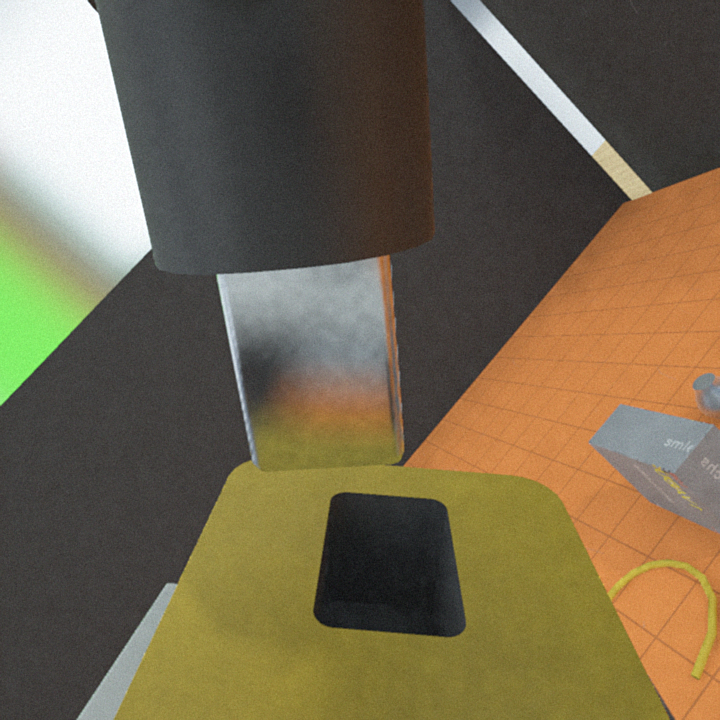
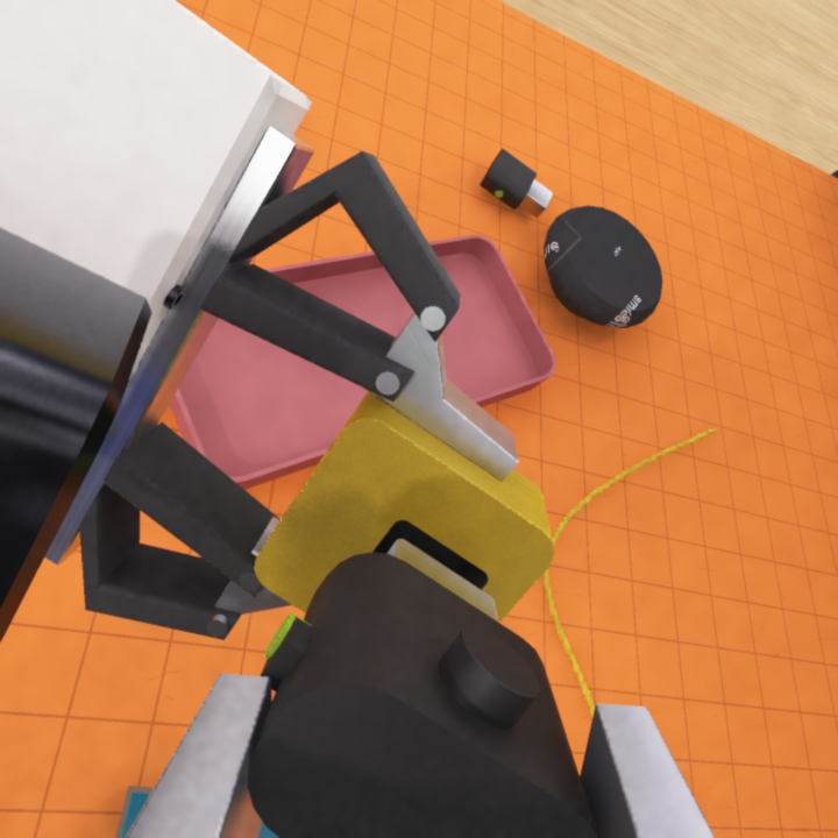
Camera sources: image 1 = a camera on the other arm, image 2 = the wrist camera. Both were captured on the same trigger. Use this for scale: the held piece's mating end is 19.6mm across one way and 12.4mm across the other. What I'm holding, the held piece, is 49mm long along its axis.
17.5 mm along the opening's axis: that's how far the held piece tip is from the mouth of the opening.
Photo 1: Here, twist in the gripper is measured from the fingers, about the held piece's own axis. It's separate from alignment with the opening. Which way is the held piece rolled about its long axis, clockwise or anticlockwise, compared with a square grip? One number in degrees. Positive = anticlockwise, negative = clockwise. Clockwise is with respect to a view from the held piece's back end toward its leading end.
-30
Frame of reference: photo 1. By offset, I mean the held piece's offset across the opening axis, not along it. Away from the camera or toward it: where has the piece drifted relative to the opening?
Toward it
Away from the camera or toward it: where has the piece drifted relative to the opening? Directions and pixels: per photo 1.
Toward it
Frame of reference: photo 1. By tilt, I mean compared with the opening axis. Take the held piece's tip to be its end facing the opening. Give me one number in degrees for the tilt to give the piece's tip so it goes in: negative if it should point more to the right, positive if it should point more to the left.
+9°
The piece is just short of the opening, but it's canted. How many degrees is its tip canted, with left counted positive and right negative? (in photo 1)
-9°
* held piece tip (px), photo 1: (337, 415)
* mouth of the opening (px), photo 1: (389, 552)
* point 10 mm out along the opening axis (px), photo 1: (396, 474)
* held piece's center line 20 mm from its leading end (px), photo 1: (310, 200)
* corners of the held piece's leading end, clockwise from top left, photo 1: (291, 380), (396, 373), (401, 463), (256, 472)
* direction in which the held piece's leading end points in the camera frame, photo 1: [0.09, 0.93, 0.36]
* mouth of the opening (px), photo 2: (425, 573)
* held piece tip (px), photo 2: (427, 594)
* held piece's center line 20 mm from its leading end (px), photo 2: (427, 658)
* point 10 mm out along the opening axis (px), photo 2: (420, 602)
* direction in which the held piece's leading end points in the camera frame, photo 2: [0.01, -0.18, 0.98]
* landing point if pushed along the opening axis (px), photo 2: (434, 543)
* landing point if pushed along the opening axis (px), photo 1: (329, 562)
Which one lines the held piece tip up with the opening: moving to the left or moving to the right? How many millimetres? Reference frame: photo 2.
left, 0.9 mm
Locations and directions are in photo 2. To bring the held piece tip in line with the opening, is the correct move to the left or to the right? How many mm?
left, 0.9 mm
